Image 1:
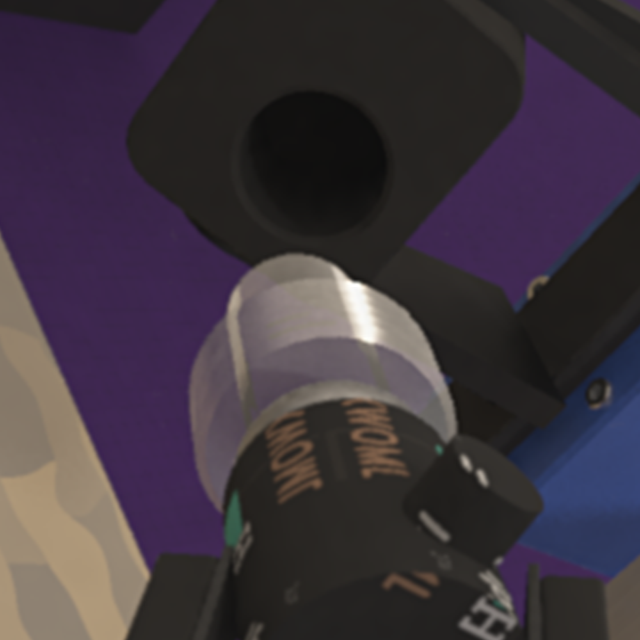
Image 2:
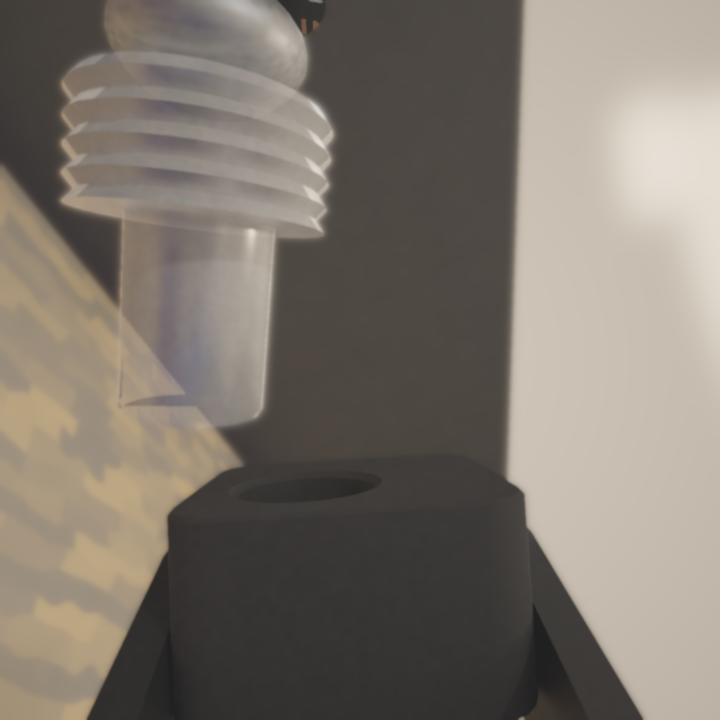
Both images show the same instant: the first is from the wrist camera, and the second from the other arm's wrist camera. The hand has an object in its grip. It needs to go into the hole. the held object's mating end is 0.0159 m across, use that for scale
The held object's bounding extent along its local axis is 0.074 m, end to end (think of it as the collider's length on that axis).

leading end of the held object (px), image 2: [192, 409]
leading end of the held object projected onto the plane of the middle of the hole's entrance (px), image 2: [196, 504]
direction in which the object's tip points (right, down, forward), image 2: [-0.10, 0.99, 0.14]

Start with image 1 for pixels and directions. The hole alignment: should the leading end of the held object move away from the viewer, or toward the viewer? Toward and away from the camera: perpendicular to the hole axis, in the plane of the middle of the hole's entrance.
toward
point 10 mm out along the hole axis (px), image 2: [302, 408]
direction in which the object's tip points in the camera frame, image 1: [-0.13, -0.54, 0.83]

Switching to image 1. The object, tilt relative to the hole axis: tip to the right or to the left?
left
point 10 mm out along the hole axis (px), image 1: [301, 196]
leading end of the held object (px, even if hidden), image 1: [293, 315]
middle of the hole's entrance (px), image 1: [312, 168]
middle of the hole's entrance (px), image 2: [306, 484]
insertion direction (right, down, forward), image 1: [0.10, -0.53, 0.84]
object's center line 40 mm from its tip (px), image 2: [212, 38]
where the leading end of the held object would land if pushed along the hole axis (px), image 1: [304, 279]

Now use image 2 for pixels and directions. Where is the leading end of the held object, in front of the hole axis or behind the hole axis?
in front

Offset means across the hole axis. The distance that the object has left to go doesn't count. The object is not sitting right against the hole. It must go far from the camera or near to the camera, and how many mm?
Far from the camera, by 5.8 mm.
